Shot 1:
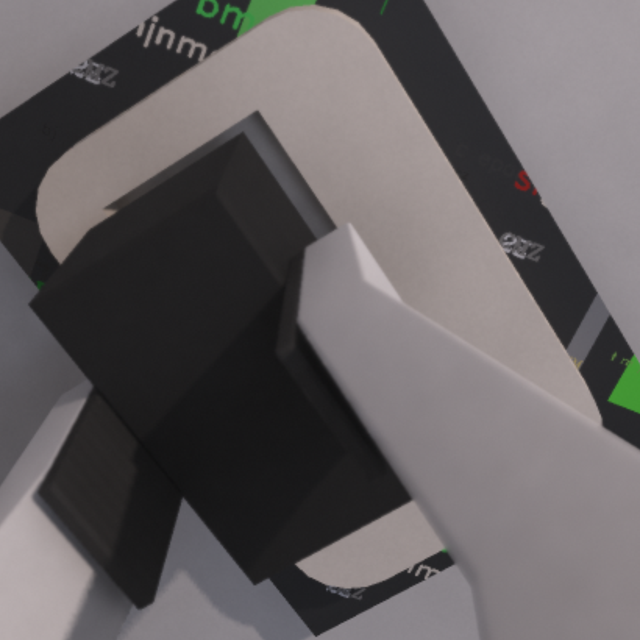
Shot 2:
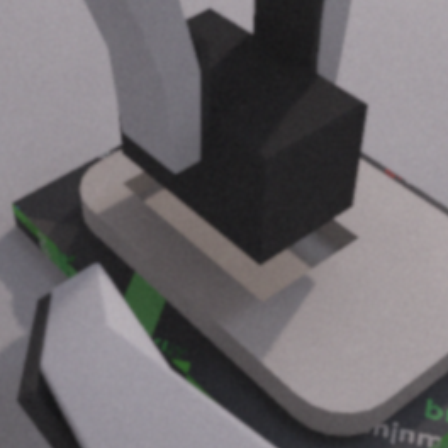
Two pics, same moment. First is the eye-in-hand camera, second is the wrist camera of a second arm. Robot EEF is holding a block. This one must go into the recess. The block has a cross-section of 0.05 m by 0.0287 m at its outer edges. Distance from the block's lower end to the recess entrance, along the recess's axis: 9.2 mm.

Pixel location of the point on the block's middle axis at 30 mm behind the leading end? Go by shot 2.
[235, 78]
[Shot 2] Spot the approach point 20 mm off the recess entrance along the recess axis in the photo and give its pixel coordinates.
[238, 146]
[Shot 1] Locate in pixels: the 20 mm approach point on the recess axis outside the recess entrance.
[258, 337]
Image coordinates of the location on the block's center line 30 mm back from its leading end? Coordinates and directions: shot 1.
[237, 400]
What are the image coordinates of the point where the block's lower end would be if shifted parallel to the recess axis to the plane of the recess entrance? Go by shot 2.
[232, 209]
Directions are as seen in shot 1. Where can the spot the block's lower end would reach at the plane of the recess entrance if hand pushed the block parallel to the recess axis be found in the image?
[262, 285]
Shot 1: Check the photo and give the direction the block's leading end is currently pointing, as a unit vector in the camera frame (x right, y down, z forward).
[-0.01, -0.31, 0.95]
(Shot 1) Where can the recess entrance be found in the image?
[268, 286]
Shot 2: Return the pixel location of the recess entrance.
[236, 209]
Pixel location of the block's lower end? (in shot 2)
[232, 181]
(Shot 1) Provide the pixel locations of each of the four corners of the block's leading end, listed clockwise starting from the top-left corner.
[97, 229], [242, 136], [410, 381], [271, 459]
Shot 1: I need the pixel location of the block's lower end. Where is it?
[258, 307]
